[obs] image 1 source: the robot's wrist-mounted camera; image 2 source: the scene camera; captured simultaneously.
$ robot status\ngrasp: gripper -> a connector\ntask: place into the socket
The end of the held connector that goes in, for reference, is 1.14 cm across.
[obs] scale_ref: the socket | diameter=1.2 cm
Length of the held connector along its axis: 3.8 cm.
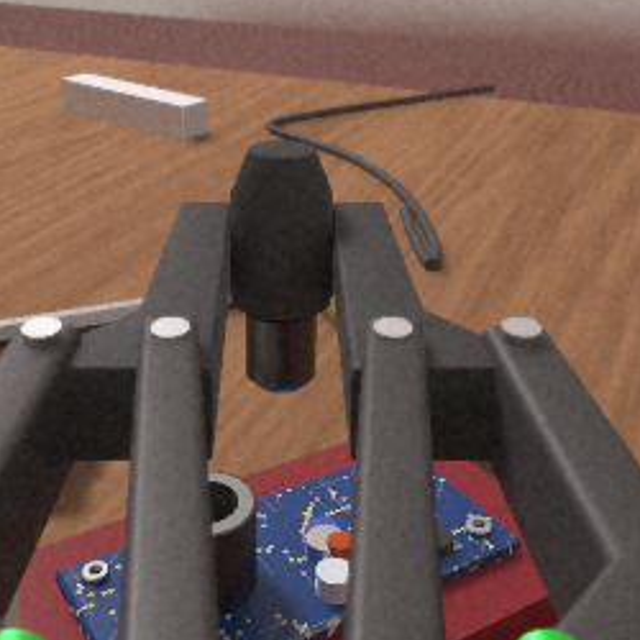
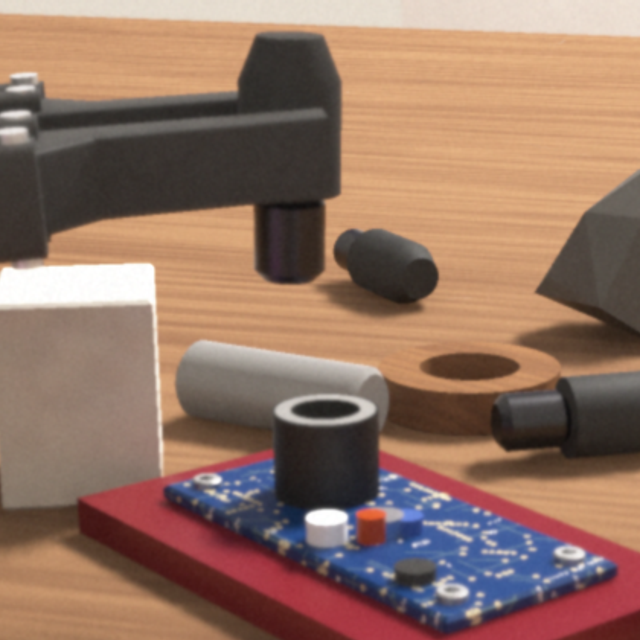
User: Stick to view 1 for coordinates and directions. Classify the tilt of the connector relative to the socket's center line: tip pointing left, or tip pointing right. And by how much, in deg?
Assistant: 0 degrees
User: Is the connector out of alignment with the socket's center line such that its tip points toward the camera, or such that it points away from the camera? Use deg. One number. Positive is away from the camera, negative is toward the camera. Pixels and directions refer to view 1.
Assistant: -2
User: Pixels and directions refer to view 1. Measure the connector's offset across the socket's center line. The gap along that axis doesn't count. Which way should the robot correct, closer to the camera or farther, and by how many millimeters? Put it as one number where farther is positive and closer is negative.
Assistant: +7.2 mm
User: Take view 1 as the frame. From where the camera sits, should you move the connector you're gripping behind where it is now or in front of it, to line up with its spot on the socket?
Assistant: Behind
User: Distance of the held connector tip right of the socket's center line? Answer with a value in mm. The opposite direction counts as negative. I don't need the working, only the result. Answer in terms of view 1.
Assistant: 12.9
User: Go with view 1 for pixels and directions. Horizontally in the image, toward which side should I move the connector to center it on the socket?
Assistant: The left.
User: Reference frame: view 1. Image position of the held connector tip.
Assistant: [281, 381]
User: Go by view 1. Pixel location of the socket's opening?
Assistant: [203, 502]
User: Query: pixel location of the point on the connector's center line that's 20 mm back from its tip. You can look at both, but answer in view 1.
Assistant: [281, 262]
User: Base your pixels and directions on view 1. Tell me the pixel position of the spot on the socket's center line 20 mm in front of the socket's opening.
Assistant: [202, 394]
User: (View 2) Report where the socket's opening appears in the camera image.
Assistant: [325, 409]
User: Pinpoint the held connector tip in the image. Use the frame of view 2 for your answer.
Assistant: [289, 279]
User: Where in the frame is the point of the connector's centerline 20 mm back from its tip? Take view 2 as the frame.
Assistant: [289, 154]
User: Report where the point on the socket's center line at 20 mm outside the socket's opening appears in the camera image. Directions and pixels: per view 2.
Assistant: [322, 295]
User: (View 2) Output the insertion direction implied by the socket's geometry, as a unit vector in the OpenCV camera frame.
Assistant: [-0.01, 0.95, 0.31]
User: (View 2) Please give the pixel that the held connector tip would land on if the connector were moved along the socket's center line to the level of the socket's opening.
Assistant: [293, 435]
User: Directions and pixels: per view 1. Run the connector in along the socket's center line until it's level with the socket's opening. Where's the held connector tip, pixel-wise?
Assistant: [280, 527]
